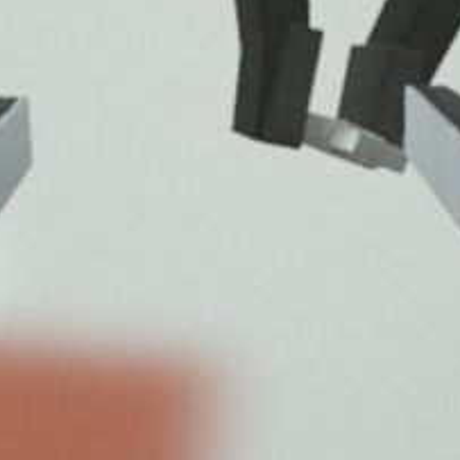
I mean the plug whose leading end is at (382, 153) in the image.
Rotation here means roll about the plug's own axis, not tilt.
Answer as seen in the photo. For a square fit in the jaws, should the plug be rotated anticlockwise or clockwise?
Anticlockwise

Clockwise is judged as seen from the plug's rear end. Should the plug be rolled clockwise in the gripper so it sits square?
Yes

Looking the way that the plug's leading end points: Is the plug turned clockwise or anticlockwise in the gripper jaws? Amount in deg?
12 deg anticlockwise

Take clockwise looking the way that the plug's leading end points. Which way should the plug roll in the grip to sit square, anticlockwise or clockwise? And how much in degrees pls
12 deg clockwise
